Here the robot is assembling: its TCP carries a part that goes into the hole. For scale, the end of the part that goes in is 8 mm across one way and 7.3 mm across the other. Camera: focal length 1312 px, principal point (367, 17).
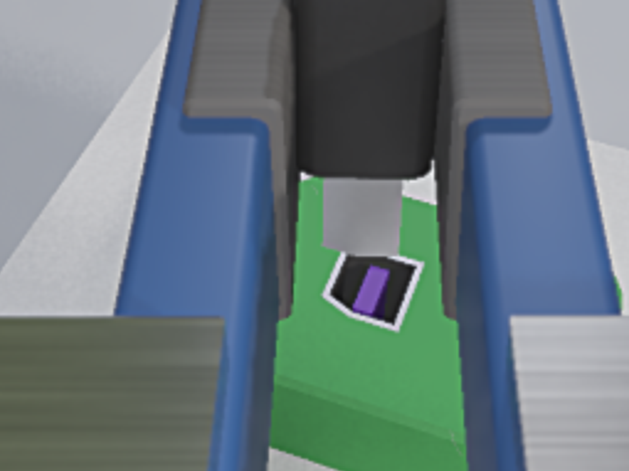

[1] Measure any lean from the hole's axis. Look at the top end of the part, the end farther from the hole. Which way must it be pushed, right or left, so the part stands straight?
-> Right

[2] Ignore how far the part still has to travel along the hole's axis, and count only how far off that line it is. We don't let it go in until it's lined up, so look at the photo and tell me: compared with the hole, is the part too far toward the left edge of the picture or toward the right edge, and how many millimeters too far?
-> Toward the left edge, 1.7 mm

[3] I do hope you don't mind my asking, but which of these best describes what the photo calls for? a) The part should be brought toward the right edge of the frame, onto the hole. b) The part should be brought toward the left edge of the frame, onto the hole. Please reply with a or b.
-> a

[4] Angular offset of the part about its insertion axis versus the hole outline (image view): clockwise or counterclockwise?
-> counterclockwise

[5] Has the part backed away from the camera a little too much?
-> No

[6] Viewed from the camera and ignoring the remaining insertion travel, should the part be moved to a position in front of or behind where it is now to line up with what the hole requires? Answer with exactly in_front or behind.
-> behind

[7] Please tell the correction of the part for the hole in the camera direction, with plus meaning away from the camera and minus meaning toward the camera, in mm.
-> +7.3 mm

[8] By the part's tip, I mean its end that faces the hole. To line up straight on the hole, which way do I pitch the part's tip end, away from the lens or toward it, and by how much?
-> Away from the lens, 5°

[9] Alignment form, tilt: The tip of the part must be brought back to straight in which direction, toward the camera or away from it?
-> The tip must be brought back 5° away from the camera.

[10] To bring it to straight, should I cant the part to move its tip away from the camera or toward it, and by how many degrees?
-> Tip away from the camera, 5°
